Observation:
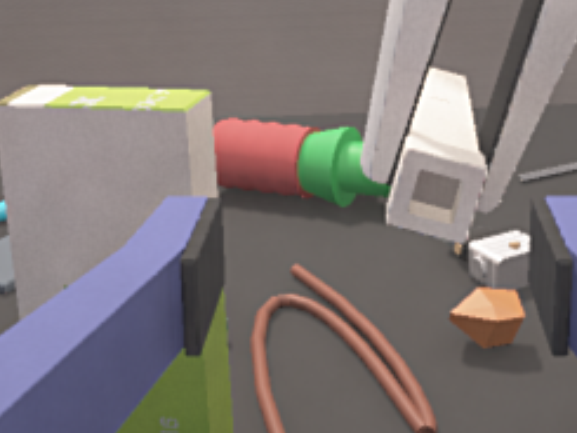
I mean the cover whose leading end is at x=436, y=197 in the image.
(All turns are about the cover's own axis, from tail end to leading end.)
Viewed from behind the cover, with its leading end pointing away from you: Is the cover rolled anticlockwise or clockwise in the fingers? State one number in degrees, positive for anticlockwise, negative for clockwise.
-5
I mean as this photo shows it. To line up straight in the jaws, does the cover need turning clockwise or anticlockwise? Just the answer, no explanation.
clockwise
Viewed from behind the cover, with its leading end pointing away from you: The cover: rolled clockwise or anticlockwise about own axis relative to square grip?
clockwise
